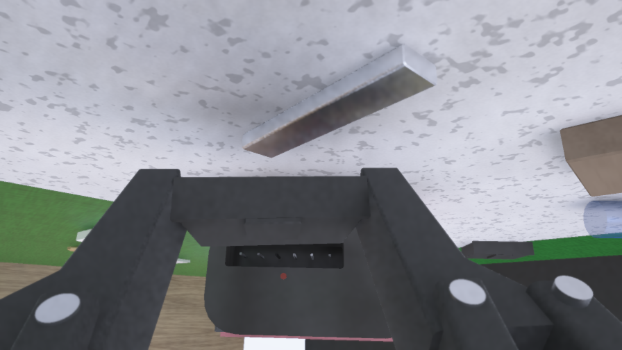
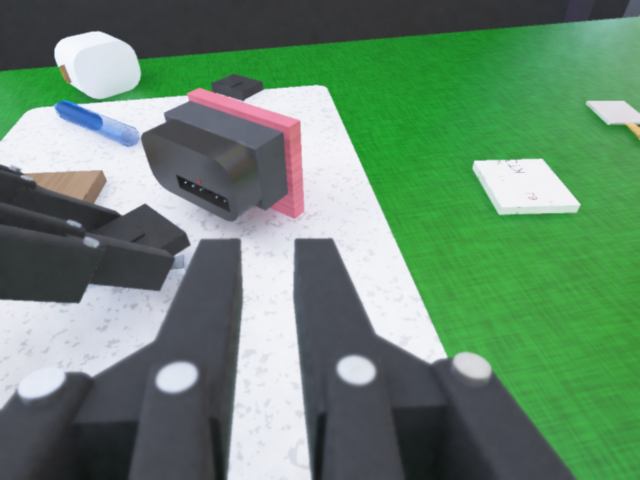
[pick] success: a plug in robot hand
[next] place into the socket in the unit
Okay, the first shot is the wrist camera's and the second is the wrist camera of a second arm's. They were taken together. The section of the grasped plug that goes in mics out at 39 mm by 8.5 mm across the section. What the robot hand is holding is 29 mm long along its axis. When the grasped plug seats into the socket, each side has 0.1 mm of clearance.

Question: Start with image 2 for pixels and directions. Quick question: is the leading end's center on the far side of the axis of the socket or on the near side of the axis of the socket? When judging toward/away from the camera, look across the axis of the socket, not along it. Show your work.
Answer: Leading end at (167, 223), socket at (202, 192)
Gap along the axis ≈ 24.6 mm
Pushed straight in, it lands at (204, 198)
Its miss has a component of 1.4 px to the far side
Scale that way ≈ 0.91 px/mm
Offset = 1.4 / 0.91 = 1.5 mm
Answer: Far side
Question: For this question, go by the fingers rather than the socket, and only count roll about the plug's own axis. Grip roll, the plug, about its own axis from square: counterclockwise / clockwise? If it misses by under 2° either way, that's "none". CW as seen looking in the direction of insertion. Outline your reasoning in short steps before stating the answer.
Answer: Across its leading end, its midline runs from (164, 216) to (170, 229)
Square in the fingers, that would run from (164, 216) to (170, 229)
So it's rolled about 0°
Answer: none
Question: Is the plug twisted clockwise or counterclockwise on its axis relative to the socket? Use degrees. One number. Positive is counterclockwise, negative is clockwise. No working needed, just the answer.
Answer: +4
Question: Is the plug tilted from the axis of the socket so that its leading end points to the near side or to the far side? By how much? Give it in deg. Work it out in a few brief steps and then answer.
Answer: Leading end at (167, 223)
10 mm back along its center line: (149, 233)
If it were straight, that would be at (150, 234)
The difference has a component of 1.0 px to the far side
At about 0.74 px/mm, that's 1.0 / 0.74 = 1.4 mm
Its back end leans asin(1.4 / 10) = 8° that way, so its leading end points to the near side
Answer: Near side, 8°
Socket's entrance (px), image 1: (284, 253)
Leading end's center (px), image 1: (273, 229)
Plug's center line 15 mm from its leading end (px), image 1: (272, 215)
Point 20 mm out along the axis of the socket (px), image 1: (277, 244)
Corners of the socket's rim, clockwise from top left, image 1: (227, 239), (343, 241), (343, 268), (224, 266)
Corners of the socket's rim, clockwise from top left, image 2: (175, 174), (227, 198), (230, 212), (179, 187)
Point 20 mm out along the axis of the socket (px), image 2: (172, 212)
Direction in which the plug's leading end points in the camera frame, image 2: [0.69, -0.54, 0.49]
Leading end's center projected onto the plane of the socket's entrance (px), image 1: (282, 243)
